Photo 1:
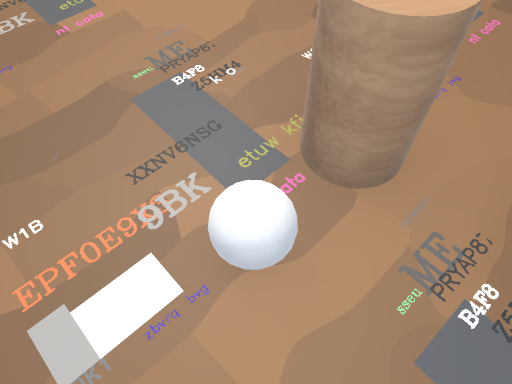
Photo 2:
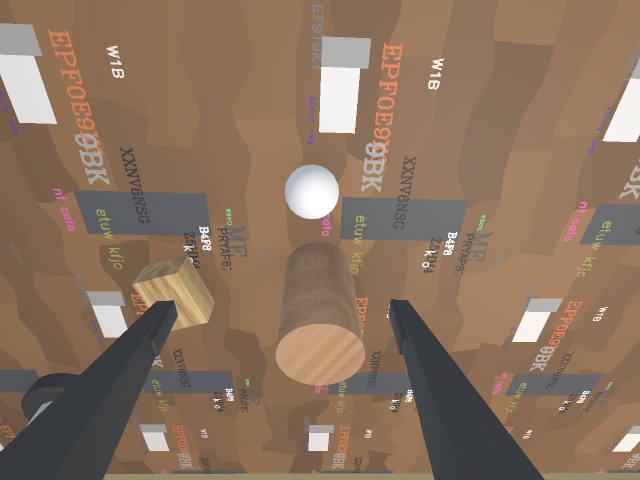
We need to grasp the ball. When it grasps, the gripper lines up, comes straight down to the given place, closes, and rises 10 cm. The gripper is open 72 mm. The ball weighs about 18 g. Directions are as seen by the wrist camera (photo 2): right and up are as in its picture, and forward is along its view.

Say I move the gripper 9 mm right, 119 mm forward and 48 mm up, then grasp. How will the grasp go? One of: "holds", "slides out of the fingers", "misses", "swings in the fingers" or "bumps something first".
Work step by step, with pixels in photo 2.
Open fingertips: (261, 202) and (367, 202)
Their height above the table: 33 mm
Way in: clear.
The fingers overlap it by 5 mm from their tips.
They meet a corner or a slope.
That's too steep for friction to hold.
Answer: slides out of the fingers

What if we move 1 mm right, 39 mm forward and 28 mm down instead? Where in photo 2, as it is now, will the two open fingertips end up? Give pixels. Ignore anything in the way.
(215, 351) and (374, 350)

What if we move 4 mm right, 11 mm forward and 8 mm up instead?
(200, 279) and (394, 279)
